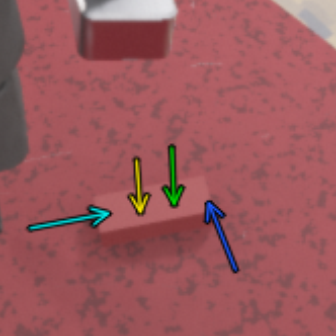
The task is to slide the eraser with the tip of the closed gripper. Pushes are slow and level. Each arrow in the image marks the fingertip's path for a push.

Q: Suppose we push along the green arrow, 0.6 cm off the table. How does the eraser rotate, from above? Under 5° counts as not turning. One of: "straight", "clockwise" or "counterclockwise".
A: clockwise
